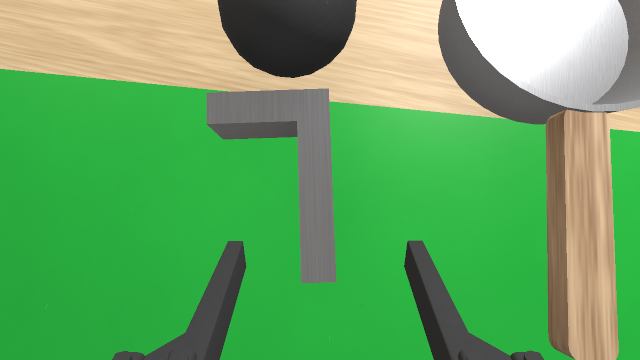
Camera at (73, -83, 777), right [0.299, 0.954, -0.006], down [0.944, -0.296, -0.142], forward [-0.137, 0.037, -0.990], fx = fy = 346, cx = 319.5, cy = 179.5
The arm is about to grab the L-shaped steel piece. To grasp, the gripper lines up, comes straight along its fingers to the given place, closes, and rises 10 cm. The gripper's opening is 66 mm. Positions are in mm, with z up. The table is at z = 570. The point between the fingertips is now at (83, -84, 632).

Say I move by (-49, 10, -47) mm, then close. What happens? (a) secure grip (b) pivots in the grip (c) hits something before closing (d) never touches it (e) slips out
a

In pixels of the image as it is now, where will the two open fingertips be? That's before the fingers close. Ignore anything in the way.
(256, 158) and (373, 158)
